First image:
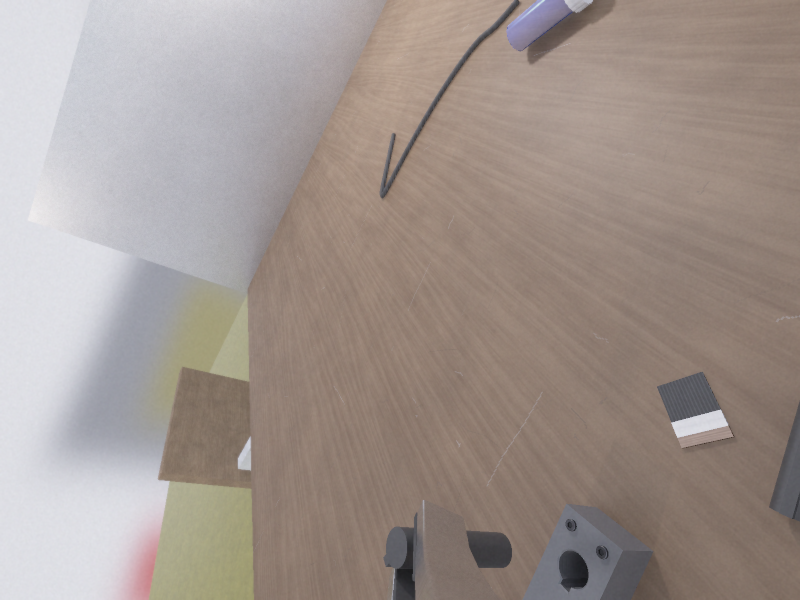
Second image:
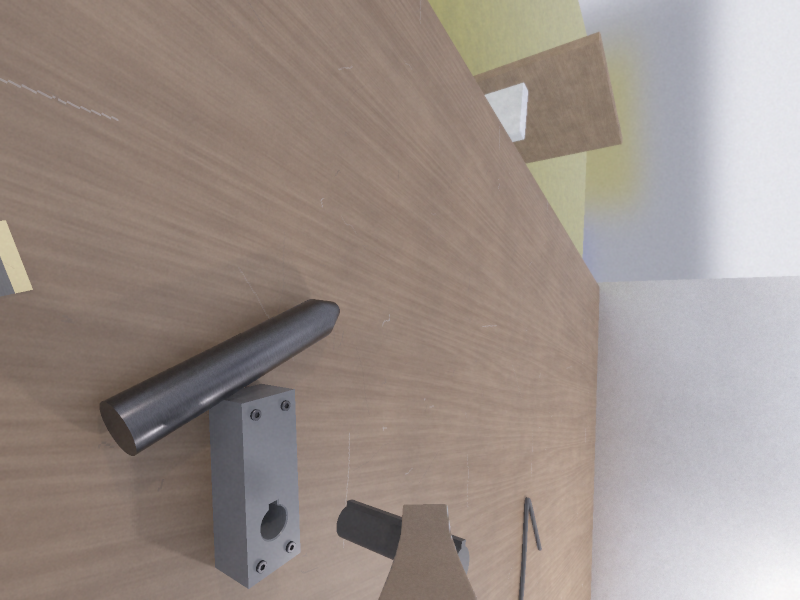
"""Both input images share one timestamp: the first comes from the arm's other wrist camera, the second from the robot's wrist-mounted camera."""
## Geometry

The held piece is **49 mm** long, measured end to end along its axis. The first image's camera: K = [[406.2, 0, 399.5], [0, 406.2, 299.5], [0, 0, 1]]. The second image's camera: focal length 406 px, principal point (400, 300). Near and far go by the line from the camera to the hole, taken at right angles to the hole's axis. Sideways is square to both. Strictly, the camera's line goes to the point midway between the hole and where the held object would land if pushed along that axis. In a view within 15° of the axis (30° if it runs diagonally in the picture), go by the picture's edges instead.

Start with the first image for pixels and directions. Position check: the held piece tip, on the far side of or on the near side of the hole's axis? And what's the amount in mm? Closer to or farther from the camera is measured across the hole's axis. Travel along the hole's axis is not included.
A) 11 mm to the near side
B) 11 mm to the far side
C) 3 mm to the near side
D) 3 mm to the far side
B
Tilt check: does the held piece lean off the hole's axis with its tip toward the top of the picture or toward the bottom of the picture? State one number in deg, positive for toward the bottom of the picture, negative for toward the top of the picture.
0
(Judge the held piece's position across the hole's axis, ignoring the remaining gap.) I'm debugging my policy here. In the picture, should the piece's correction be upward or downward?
Downward
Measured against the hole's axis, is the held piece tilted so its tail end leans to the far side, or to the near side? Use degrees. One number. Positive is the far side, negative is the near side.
0
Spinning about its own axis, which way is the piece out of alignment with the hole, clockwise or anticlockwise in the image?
It's out clockwise.
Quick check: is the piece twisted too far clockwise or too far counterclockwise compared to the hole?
clockwise
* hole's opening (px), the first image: (572, 569)
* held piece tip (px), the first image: (500, 549)
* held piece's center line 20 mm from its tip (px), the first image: (461, 548)
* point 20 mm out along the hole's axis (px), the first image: (539, 569)
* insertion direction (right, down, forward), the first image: [0.80, 0.32, 0.50]
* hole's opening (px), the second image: (274, 522)
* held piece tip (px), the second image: (346, 521)
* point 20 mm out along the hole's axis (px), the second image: (309, 538)
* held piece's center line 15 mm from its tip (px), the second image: (377, 533)
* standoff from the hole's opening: 27 mm
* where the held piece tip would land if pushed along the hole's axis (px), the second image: (298, 502)
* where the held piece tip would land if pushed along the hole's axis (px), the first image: (544, 550)
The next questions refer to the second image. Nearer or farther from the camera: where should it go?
nearer
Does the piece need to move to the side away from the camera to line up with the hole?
No
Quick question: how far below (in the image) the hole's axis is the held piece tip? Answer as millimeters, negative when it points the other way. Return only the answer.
-10
